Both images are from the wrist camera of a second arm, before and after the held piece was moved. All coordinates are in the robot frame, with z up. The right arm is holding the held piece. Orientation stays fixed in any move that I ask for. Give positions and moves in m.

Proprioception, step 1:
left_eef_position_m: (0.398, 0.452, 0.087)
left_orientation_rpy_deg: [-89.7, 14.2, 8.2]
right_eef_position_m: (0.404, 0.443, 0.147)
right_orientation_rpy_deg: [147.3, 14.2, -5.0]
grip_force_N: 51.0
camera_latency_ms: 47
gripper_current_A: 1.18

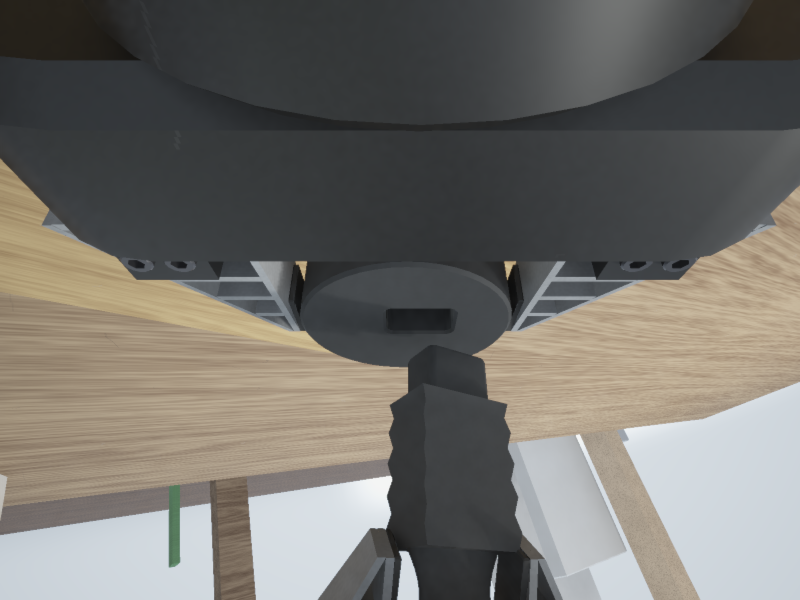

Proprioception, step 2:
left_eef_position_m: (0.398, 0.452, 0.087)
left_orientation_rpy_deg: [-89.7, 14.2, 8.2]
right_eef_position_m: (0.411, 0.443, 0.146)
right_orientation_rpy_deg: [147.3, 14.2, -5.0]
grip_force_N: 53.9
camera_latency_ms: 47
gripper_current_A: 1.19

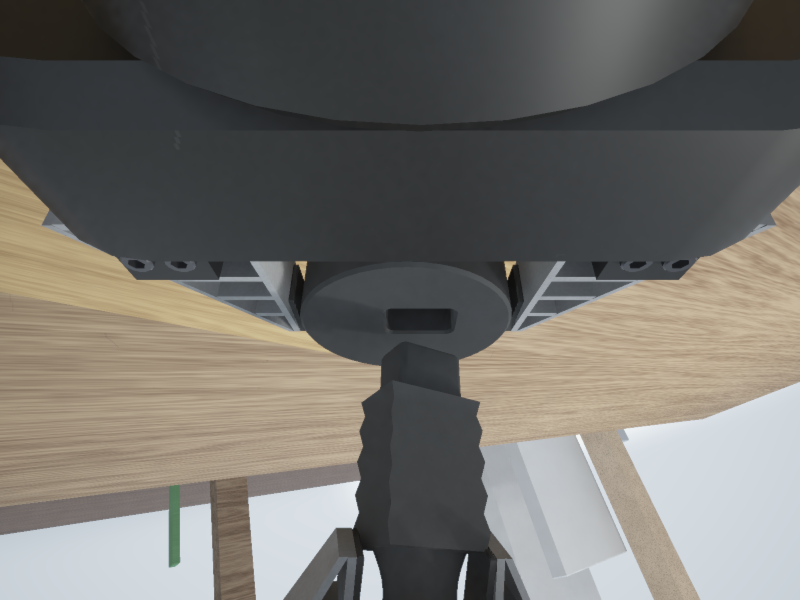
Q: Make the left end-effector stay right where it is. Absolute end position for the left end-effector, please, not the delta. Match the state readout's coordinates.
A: (0.398, 0.452, 0.087)
